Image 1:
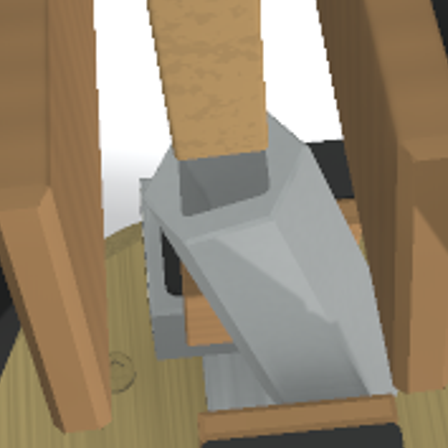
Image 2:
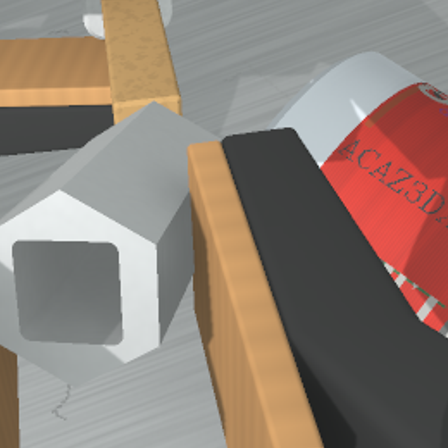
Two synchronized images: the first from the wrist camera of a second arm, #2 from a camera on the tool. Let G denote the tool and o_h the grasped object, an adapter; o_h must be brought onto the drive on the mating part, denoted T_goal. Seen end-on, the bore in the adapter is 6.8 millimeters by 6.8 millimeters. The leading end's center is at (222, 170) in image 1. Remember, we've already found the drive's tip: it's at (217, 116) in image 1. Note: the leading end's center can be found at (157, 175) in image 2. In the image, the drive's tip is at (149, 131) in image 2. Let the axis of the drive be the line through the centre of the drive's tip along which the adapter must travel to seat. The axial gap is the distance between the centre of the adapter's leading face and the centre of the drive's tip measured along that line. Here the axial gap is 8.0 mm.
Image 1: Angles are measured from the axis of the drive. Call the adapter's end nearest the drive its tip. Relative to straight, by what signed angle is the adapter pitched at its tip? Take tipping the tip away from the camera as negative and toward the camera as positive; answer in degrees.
-16°
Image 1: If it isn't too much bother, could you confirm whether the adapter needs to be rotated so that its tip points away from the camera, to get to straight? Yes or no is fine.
No
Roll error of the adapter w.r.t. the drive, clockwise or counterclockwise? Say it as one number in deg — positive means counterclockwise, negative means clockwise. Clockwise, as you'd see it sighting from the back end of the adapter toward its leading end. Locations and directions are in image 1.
-1
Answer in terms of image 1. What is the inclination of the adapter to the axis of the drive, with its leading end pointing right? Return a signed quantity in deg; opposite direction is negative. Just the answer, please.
-16
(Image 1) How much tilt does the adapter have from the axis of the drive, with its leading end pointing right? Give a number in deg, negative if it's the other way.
-16
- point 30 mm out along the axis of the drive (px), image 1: (238, 286)
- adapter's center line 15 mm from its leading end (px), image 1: (289, 287)
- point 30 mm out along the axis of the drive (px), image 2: (184, 333)
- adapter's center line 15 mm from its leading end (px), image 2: (117, 228)
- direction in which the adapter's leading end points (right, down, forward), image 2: [0.26, -0.41, 0.87]
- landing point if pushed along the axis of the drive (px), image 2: (149, 132)
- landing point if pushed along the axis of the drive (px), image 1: (216, 116)
